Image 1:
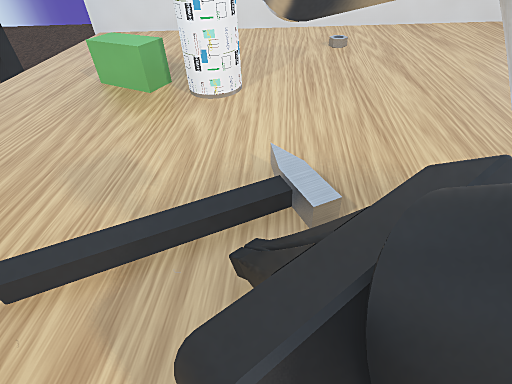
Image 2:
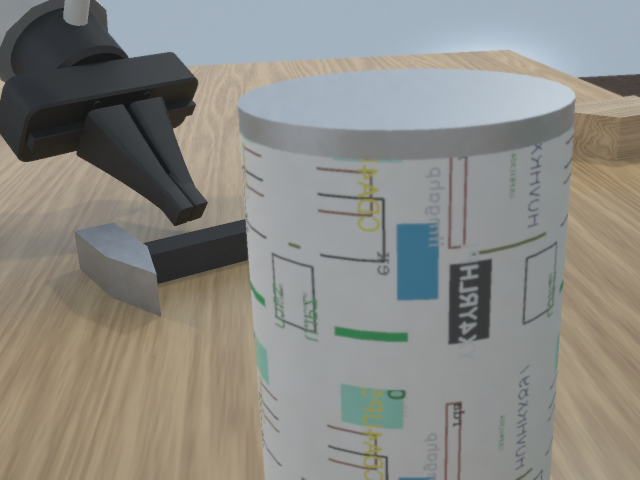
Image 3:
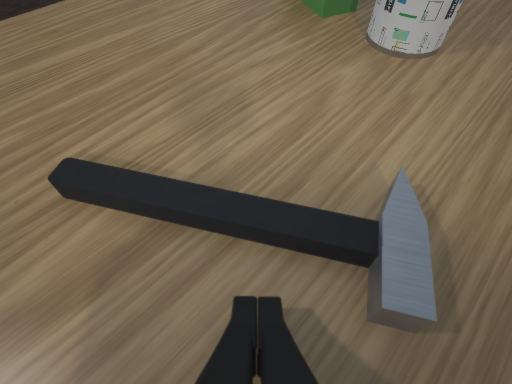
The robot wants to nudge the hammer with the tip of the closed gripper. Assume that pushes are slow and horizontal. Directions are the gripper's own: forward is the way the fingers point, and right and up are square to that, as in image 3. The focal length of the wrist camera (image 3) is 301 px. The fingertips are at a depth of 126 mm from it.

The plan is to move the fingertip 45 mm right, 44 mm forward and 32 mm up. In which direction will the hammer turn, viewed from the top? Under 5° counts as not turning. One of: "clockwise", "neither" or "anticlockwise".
clockwise
